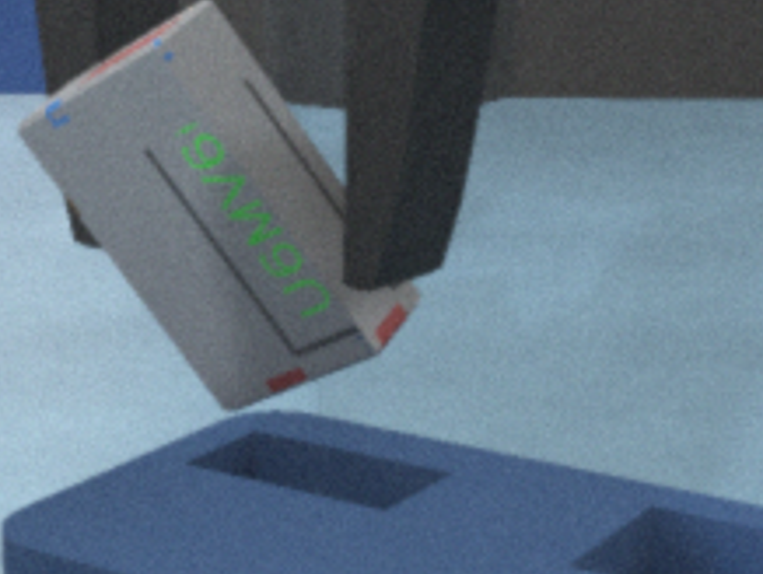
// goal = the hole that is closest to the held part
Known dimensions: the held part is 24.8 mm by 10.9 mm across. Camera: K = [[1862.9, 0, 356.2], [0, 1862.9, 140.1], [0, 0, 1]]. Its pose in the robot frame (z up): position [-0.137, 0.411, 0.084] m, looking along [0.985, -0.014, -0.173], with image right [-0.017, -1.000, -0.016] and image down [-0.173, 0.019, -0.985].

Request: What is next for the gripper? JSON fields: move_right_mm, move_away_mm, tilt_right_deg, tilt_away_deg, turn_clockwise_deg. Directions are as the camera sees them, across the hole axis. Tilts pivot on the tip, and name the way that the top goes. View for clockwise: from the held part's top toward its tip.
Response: {"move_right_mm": -1.2, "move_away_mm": -1.9, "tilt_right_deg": 34, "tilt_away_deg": 1, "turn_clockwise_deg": 0}

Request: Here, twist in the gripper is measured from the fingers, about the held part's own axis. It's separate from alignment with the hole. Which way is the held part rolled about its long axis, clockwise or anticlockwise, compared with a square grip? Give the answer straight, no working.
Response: anticlockwise

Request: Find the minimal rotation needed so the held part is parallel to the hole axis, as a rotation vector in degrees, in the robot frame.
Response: [34, 1, 0]

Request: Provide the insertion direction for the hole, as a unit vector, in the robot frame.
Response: [0.00, 0.00, -1.00]

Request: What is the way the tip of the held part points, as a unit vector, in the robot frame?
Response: [0.02, -0.55, -0.83]

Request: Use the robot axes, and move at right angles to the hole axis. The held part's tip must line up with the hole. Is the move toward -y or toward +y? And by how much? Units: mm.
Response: 1.1 mm +y
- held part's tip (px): [324, 359]
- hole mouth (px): [316, 468]
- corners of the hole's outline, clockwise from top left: [183, 463], [255, 430], [452, 473], [385, 511]
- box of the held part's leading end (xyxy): [234, 305, 417, 411]
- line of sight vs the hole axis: 70°
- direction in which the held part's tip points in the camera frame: [0.57, 0.80, 0.17]
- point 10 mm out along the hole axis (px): [314, 381]

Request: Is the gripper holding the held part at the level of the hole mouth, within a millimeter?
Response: no
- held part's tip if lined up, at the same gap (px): [314, 364]
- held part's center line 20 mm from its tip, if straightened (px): [321, 182]
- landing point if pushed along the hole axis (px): [326, 462]
